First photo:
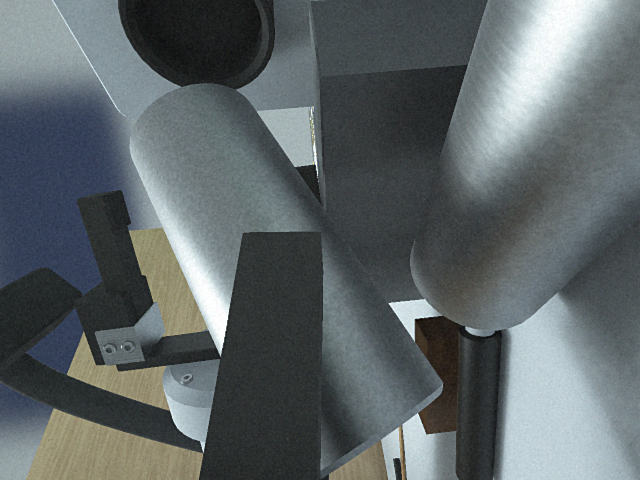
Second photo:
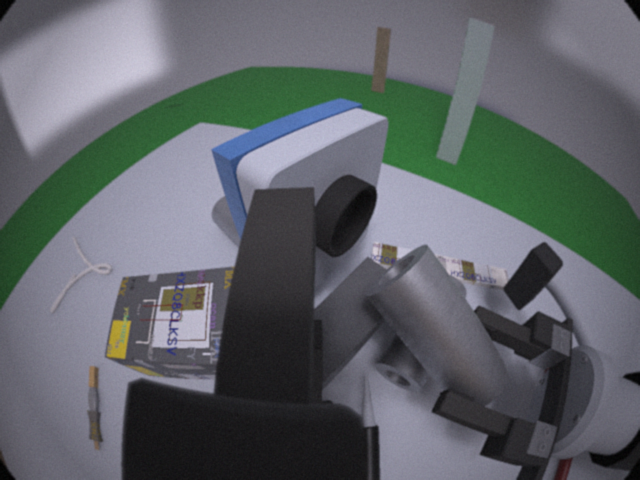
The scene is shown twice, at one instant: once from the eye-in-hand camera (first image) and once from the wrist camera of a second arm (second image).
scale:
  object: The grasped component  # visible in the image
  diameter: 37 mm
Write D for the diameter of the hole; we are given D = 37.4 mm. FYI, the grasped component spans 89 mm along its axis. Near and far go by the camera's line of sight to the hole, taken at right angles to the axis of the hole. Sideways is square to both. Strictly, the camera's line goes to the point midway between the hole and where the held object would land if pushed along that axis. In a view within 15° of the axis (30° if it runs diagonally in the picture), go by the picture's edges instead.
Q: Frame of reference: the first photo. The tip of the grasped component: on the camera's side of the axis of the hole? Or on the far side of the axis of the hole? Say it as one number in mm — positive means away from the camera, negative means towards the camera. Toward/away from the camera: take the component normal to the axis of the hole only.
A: 12.9
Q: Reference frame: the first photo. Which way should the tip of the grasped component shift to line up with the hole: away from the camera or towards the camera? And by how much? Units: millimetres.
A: 12.9 mm towards
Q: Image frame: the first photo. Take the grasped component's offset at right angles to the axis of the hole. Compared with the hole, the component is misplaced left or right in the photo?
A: Right
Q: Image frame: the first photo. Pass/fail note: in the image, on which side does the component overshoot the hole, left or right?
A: Right
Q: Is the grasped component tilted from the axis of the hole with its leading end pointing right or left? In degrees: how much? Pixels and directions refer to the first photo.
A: 24.4° left
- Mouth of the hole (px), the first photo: (200, 30)
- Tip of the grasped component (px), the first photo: (198, 140)
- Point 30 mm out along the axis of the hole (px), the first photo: (192, 93)
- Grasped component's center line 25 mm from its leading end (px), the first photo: (234, 203)
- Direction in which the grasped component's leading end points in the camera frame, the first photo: [-0.51, -0.77, 0.39]
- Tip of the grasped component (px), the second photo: (396, 269)
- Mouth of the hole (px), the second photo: (355, 222)
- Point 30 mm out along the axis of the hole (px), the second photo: (402, 251)
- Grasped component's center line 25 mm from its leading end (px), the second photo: (426, 309)
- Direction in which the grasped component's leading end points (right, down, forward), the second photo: [-0.63, -0.77, 0.11]
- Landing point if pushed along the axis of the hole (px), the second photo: (340, 233)
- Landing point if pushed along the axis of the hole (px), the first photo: (206, 69)
